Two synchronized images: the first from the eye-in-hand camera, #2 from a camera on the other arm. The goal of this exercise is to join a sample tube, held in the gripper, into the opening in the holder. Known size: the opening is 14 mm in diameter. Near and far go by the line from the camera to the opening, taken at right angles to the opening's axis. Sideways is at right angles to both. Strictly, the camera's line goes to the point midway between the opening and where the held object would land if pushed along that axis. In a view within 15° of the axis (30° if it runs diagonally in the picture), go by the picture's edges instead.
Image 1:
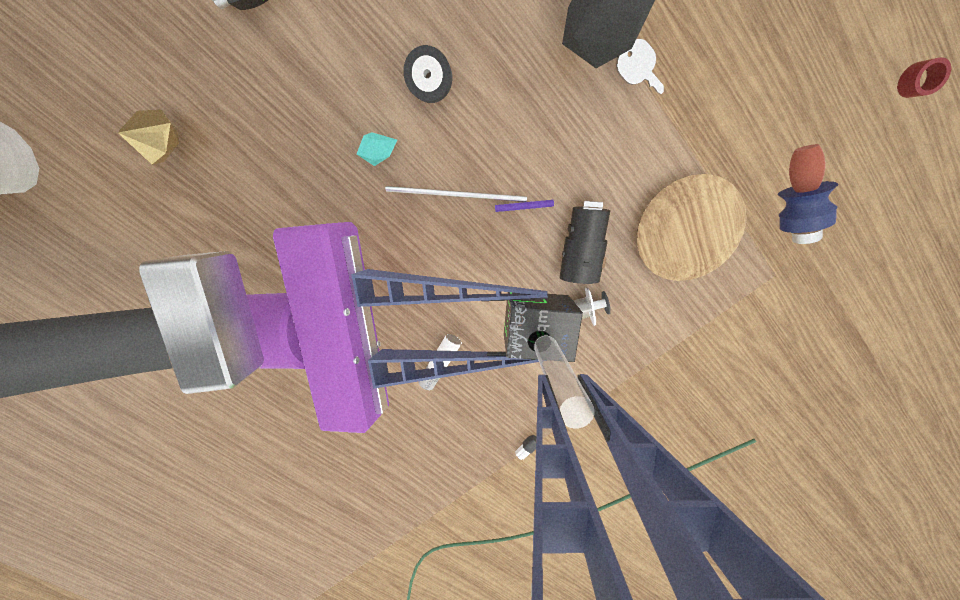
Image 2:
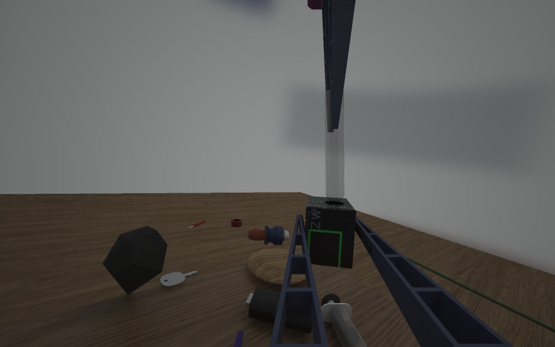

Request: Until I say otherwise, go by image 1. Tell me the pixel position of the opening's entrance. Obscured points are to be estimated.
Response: (539, 341)

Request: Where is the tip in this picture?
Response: (544, 343)

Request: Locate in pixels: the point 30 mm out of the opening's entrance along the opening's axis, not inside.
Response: (547, 364)

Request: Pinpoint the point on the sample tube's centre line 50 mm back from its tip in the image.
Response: (561, 379)

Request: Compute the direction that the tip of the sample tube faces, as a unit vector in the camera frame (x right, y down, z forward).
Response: [0.00, -0.23, 0.97]

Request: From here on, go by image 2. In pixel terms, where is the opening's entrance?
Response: (334, 202)

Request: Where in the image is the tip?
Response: (335, 201)

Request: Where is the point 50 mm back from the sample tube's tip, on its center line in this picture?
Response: (334, 133)

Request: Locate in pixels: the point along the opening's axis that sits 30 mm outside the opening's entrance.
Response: (336, 161)

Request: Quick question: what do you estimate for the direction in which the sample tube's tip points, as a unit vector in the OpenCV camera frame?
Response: [0.03, 1.00, 0.09]

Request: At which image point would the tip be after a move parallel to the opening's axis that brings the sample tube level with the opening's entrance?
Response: (335, 202)

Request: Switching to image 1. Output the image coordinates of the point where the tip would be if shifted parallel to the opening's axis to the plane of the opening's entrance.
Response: (544, 343)

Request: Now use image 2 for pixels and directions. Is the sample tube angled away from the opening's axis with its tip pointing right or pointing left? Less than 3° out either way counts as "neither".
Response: right

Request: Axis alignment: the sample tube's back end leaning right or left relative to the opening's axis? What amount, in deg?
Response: left, 3.9°

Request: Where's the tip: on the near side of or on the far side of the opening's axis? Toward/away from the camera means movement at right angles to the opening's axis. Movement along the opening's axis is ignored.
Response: far side

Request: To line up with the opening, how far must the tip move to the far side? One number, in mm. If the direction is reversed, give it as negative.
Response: -3
